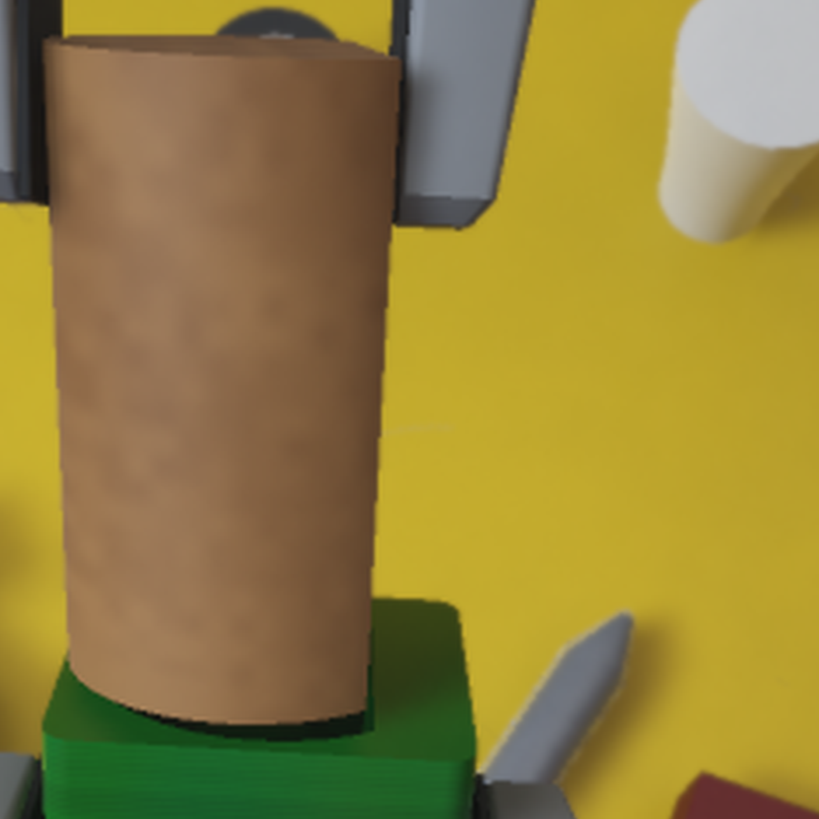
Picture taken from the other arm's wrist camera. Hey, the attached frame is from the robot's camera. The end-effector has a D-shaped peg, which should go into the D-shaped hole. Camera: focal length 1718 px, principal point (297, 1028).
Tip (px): (246, 656)
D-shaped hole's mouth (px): (267, 663)
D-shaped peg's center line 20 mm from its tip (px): (250, 376)
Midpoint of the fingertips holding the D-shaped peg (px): (214, 213)
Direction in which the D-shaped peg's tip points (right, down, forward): [-0.03, 0.85, 0.53]
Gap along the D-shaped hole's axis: 1 mm
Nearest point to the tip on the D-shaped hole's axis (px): (268, 649)
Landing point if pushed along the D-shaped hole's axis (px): (245, 670)
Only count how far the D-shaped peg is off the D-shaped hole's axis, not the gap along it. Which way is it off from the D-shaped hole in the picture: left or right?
Left
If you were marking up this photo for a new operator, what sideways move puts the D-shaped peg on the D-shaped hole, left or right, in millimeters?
Right, 2 mm
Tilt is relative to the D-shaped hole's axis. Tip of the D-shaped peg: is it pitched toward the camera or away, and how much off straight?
Toward, 3°
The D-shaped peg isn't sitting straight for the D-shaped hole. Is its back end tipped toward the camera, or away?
Away
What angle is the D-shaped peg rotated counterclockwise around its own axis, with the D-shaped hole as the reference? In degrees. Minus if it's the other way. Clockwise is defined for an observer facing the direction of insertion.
7
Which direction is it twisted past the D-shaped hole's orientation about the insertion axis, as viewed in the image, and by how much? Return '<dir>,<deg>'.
counterclockwise,7
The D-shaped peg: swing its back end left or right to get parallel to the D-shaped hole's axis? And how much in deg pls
1° right
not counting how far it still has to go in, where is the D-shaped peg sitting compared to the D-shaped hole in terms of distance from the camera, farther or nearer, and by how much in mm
nearer, 2 mm
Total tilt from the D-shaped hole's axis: 3°
